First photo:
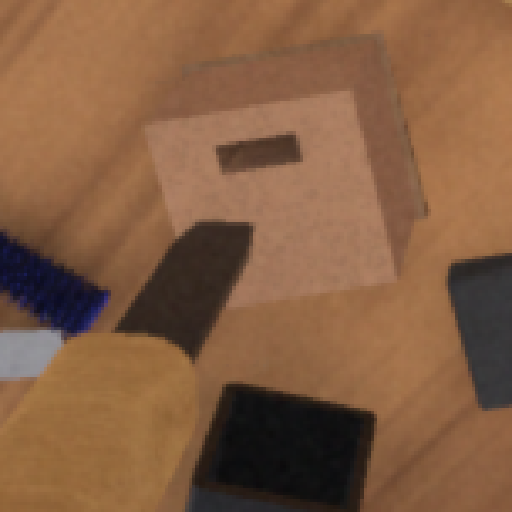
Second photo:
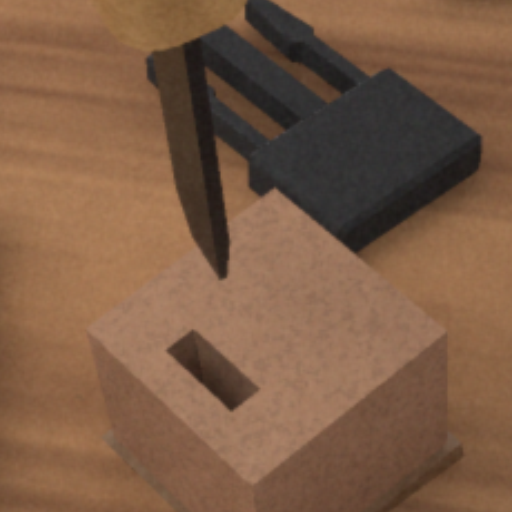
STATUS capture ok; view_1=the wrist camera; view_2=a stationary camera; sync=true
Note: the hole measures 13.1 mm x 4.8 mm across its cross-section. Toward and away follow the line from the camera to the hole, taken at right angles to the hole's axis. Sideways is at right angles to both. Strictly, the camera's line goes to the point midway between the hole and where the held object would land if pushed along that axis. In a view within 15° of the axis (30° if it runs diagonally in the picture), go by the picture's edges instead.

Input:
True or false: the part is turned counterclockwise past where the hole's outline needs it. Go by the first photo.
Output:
False
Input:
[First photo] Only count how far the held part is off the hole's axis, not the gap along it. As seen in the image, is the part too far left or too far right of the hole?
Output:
Too far right
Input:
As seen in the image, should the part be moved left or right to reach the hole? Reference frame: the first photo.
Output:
Left
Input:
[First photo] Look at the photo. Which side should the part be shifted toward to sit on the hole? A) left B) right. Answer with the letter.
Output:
A
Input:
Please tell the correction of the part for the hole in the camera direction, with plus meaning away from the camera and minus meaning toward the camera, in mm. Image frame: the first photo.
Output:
-1.7 mm
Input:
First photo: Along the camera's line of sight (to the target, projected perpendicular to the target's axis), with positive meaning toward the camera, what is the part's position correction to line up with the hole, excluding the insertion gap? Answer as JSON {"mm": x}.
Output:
{"mm": 1.7}
